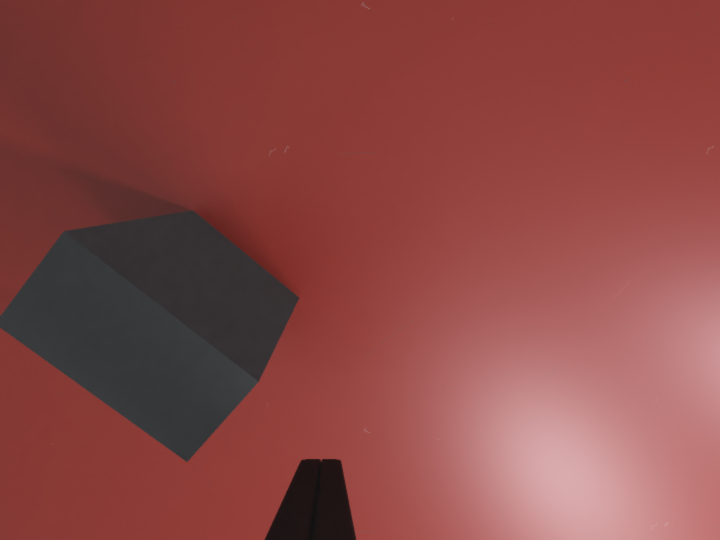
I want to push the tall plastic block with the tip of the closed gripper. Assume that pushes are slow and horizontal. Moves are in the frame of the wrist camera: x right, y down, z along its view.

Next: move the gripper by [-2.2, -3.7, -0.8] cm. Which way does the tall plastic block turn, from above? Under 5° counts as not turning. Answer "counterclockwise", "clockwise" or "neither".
counterclockwise
